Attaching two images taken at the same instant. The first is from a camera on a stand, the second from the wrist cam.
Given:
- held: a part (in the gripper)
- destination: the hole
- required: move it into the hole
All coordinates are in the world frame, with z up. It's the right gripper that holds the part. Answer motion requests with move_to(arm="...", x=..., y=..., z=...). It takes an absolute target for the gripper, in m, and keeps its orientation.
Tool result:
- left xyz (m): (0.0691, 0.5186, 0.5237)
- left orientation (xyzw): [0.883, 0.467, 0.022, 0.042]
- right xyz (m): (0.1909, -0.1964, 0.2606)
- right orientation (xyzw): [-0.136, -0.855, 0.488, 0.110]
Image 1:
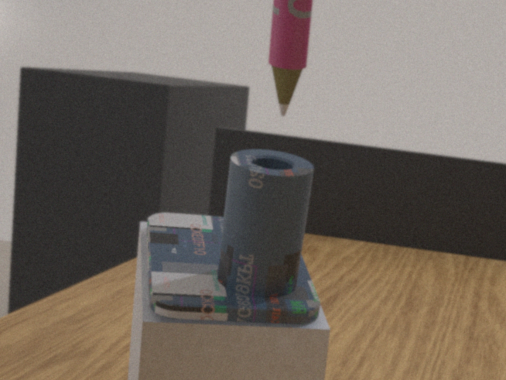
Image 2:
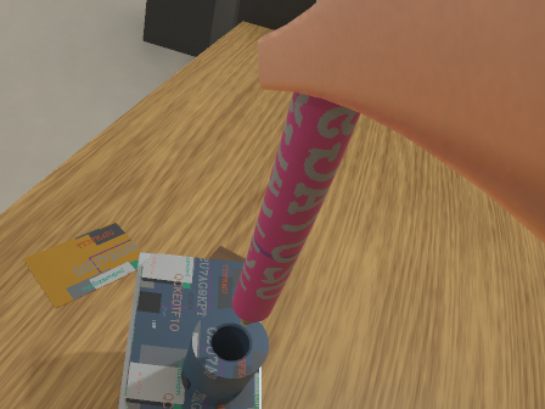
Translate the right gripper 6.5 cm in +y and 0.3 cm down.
move_to(arm="right", x=0.1909, y=-0.1314, z=0.2576)
